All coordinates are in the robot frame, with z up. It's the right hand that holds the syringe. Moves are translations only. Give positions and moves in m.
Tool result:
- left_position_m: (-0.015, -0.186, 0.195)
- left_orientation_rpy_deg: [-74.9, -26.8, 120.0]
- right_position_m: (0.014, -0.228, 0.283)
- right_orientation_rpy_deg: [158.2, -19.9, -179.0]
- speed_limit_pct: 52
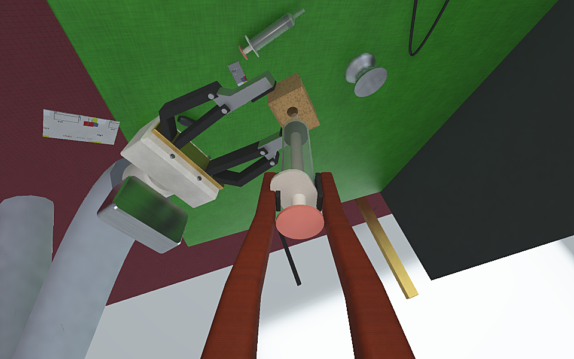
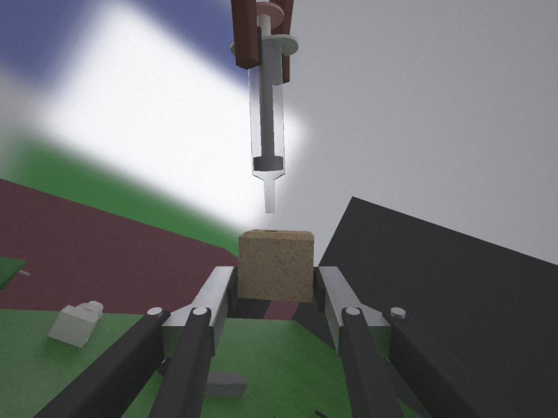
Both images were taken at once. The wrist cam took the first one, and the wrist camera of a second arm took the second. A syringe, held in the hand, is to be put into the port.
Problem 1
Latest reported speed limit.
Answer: 52%

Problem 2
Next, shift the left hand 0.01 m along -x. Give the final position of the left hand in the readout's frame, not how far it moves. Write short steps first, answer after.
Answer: Now at (-0.015, -0.186, 0.195)
Move by (-0.010, 0.000, 0.000)
x: -0.015 - 0.010 = -0.025
y: -0.186 + 0.000 = -0.186
z: 0.195 + 0.000 = 0.195
Answer: (-0.025, -0.186, 0.195)
